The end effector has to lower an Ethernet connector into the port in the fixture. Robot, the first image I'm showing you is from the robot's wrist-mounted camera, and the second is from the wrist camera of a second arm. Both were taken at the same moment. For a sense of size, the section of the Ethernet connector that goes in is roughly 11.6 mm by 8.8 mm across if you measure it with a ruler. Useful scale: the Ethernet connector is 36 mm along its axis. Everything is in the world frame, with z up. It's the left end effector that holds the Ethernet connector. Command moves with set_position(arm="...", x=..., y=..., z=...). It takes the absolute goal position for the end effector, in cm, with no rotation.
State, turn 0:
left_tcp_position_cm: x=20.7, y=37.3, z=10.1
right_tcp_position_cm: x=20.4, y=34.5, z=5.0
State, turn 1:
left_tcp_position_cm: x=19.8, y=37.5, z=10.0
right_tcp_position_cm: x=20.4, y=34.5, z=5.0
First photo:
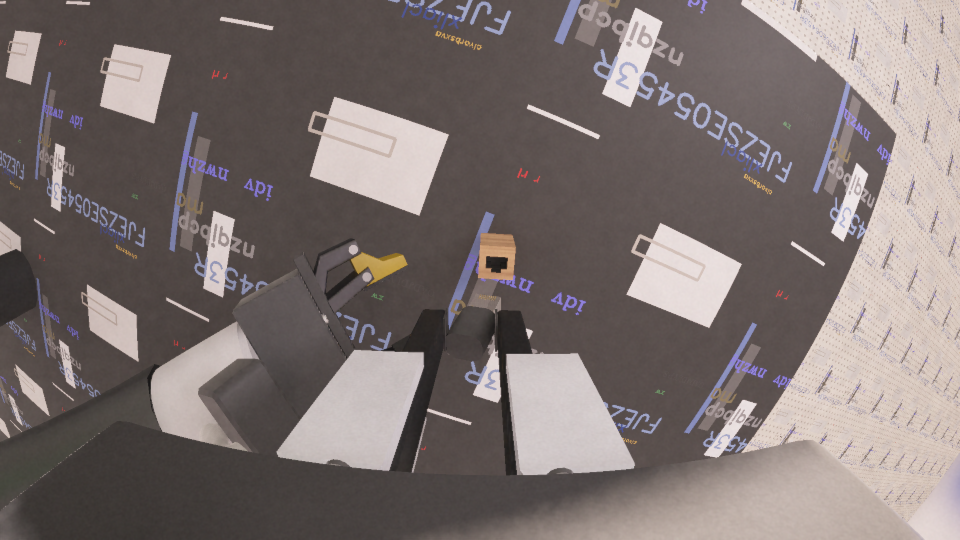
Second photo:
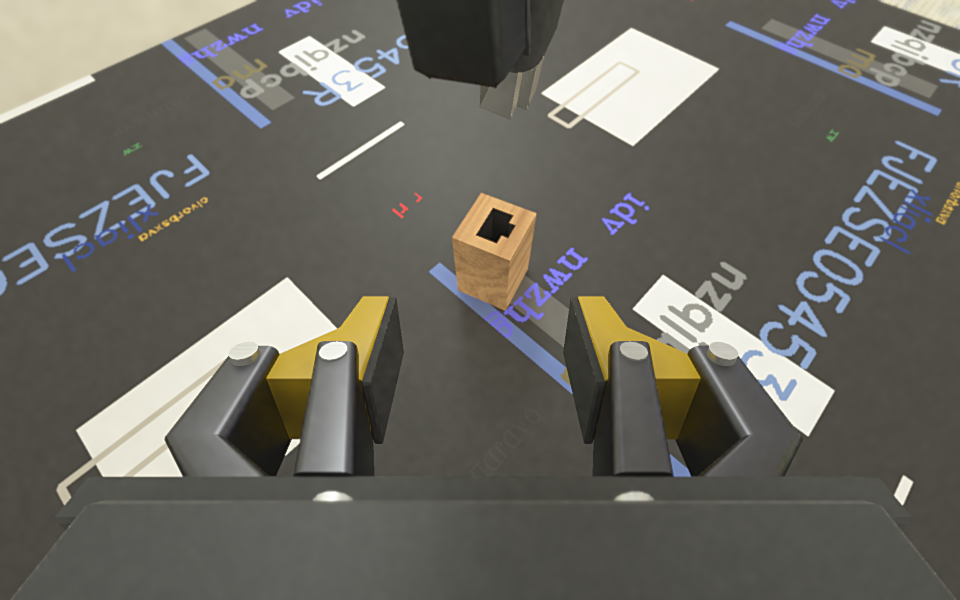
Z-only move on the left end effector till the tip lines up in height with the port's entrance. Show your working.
Now at x=19.8, y=37.5, z=10.0
Move by x=0.0, y=0.0, z=-5.0
x: 19.8 + 0.0 = 19.8
y: 37.5 + 0.0 = 37.5
z: 10.0 - 5.0 = 5.0
So: set_position(arm="left", x=19.8, y=37.5, z=5.0)
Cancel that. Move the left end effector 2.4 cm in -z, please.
set_position(arm="left", x=19.8, y=37.5, z=7.6)
